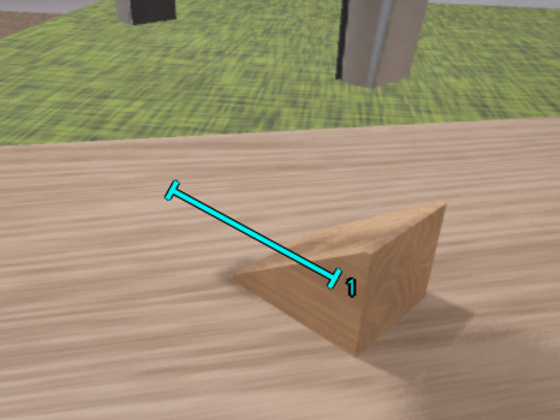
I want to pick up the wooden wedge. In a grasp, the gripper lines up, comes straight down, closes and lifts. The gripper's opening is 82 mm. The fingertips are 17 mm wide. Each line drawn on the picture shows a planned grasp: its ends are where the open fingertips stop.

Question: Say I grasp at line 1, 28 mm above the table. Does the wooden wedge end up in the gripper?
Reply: No.
